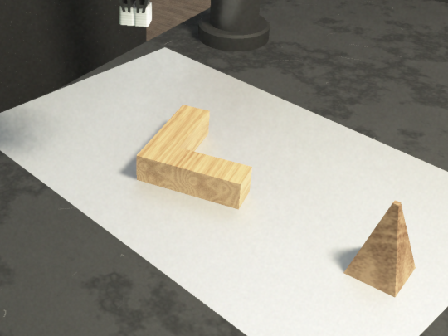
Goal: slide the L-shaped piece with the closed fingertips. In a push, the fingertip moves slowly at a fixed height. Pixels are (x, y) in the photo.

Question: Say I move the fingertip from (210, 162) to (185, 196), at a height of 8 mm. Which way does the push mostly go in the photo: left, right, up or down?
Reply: down

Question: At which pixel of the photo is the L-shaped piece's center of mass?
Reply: (187, 156)

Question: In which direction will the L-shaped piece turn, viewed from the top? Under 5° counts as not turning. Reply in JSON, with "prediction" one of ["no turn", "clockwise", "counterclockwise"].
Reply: {"prediction": "clockwise"}
